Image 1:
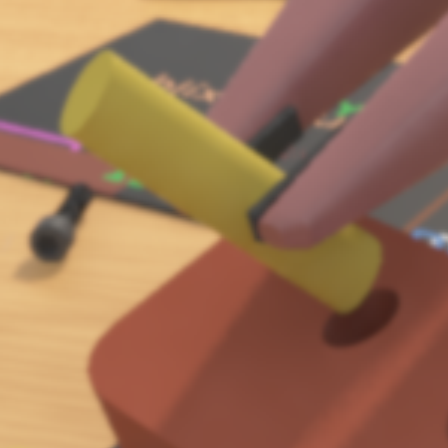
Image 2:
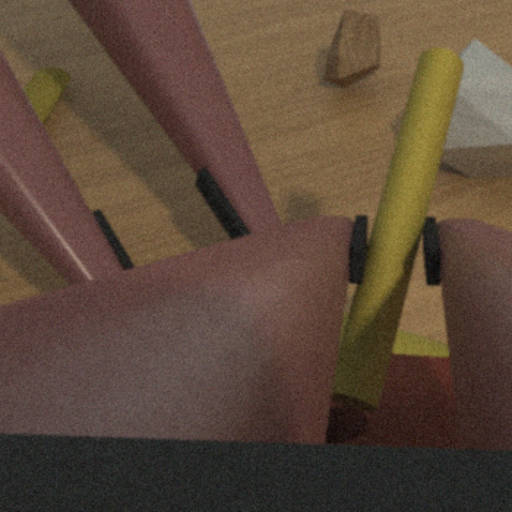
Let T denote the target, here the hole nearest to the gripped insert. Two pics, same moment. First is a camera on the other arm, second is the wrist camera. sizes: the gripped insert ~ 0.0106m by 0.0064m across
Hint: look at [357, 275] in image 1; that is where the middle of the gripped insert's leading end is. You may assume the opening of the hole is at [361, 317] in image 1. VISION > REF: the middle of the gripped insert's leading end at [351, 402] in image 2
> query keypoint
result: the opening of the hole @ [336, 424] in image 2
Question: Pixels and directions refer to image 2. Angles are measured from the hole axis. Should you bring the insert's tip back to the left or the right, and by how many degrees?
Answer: The right, 14.9°
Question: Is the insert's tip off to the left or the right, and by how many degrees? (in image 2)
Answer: The left, 14.9°
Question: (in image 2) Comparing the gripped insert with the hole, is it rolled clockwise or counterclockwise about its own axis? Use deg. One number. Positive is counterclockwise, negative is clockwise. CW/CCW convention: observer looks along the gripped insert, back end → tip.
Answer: 6.6
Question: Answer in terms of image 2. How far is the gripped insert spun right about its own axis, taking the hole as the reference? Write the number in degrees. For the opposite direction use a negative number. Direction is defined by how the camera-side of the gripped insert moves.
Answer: 6.6
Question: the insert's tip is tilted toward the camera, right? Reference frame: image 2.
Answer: yes
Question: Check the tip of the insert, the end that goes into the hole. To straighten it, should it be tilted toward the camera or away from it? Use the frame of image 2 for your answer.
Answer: Away from it
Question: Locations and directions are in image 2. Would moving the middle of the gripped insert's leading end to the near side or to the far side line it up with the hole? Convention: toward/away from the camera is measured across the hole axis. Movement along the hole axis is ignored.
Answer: far side
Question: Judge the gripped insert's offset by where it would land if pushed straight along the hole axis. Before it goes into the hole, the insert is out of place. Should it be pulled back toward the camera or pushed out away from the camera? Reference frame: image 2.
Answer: Pushed out
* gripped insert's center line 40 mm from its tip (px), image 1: [131, 123]
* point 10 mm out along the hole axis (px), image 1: [344, 259]
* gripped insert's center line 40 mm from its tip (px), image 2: [429, 107]
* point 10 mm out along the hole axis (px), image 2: [337, 343]
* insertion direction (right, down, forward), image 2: [-0.01, 1.00, -0.01]
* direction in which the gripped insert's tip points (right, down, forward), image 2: [-0.27, 0.85, -0.45]
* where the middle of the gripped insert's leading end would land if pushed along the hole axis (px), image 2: [351, 434]
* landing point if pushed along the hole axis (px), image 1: [363, 297]
